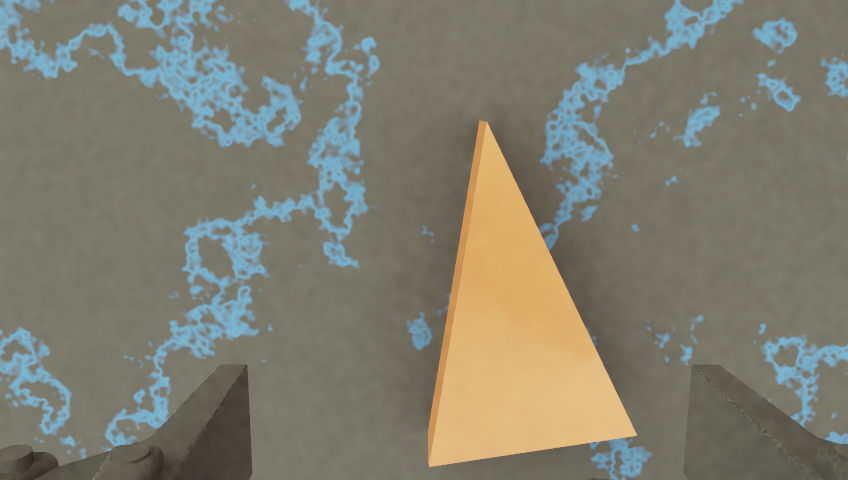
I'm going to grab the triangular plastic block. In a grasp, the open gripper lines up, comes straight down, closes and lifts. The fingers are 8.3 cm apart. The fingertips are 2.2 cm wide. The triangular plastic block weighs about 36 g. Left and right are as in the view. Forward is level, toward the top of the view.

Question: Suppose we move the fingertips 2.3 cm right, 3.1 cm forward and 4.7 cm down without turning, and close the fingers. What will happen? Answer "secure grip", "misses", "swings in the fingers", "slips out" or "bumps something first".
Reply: secure grip

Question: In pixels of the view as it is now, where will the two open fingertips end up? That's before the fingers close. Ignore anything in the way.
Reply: [382, 217] and [714, 218]

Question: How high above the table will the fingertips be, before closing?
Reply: 0.8 cm

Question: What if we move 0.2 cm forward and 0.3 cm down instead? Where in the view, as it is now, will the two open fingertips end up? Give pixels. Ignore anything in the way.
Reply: [253, 401] and [682, 401]

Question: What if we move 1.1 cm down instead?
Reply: [262, 396] and [666, 396]
